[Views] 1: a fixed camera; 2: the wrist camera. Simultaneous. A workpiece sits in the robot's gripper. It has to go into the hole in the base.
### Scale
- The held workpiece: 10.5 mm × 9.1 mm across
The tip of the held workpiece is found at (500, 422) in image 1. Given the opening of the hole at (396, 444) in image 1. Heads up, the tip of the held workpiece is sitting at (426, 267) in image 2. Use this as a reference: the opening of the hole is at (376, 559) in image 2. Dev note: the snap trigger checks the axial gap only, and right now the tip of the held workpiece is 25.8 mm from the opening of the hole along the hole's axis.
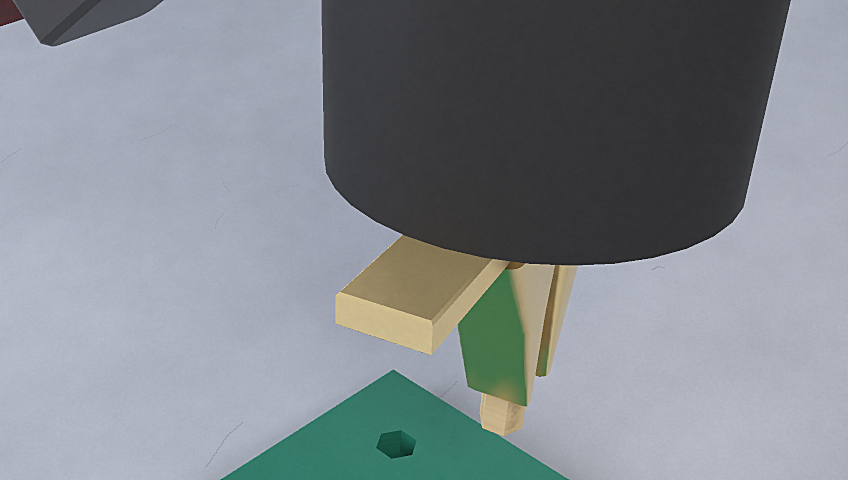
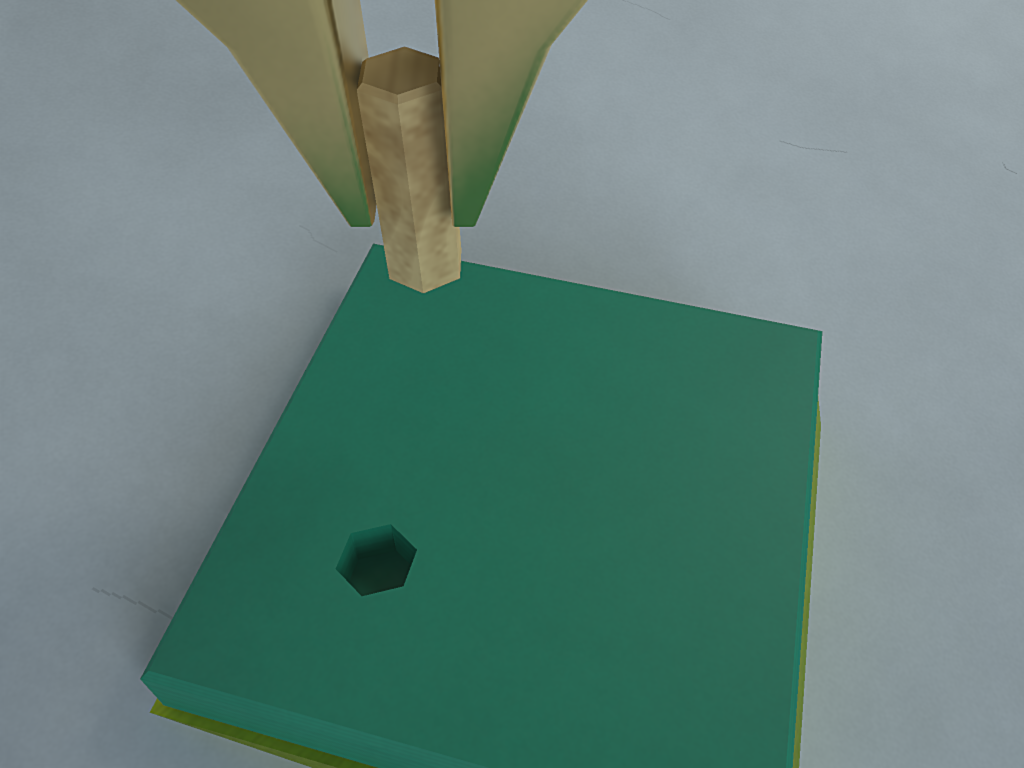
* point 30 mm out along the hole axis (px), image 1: (402, 351)
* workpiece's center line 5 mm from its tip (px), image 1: (502, 405)
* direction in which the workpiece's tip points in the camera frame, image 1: [-0.06, 0.87, 0.49]
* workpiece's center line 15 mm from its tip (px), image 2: (414, 176)
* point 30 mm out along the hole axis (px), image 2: (344, 429)
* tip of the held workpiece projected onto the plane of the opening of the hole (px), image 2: (438, 388)
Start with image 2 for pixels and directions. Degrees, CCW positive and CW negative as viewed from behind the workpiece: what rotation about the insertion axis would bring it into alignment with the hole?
-14.9°
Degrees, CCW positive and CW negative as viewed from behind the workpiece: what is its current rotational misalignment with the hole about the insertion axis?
14.9°
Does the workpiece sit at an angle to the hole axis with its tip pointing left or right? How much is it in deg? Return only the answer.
1.2 degrees right
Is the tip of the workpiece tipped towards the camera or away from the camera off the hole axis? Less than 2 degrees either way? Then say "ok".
ok
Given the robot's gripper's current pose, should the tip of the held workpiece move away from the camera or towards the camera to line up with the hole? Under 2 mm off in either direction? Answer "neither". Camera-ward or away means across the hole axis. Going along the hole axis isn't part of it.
towards
